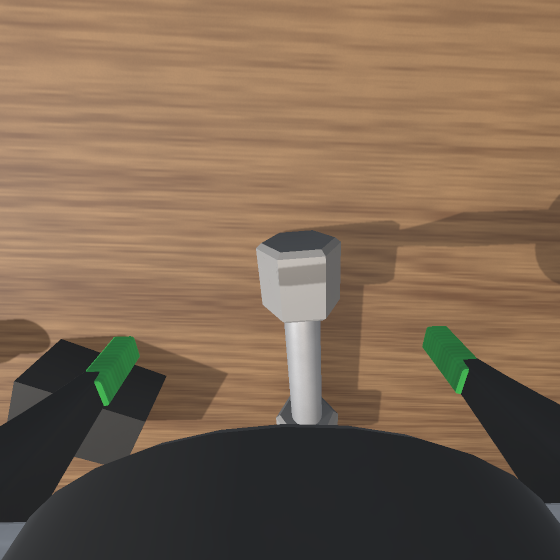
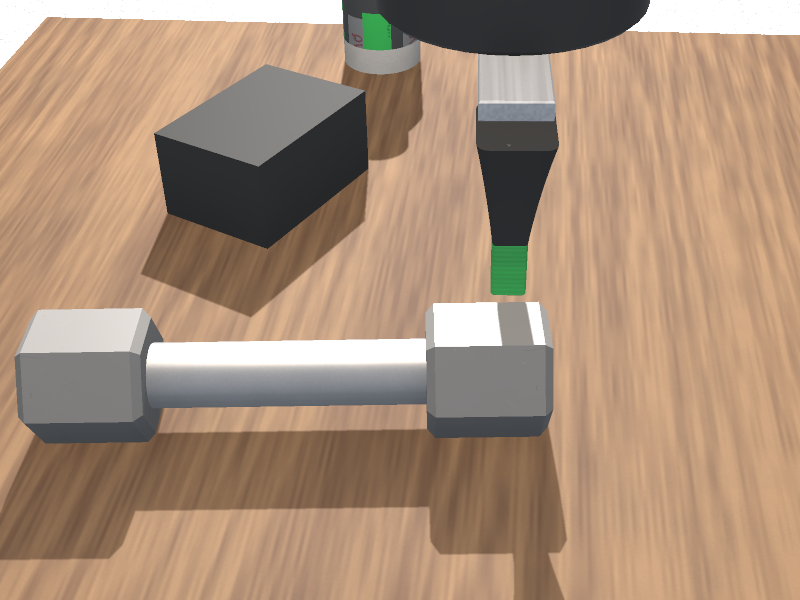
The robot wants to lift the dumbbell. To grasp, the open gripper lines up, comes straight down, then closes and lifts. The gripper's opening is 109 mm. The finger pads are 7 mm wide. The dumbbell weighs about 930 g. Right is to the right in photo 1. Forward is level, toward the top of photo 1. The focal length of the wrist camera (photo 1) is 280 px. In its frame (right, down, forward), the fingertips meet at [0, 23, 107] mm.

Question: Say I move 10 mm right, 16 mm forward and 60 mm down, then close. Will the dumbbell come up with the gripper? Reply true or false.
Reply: false

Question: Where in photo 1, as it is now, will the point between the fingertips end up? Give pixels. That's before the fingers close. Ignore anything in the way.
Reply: [297, 249]
